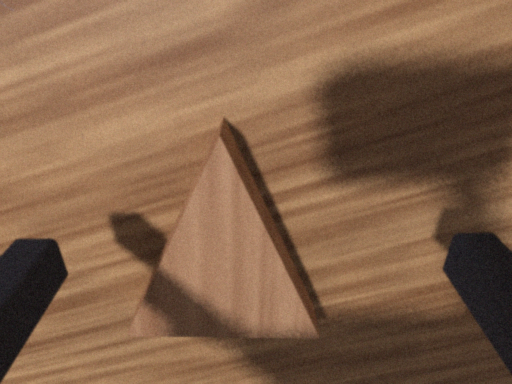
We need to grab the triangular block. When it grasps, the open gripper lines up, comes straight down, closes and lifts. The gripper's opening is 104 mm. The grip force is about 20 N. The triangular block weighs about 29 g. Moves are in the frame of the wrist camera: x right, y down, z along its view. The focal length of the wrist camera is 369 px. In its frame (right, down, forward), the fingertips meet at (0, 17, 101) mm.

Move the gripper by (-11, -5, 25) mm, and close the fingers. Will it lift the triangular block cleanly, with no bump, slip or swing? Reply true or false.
true

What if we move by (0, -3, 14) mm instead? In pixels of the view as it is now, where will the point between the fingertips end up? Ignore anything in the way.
(255, 234)

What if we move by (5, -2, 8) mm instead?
(272, 242)

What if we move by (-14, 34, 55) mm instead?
(222, 313)

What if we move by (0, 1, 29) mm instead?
(255, 241)

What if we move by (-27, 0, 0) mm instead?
(157, 253)

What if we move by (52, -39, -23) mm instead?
(502, 84)
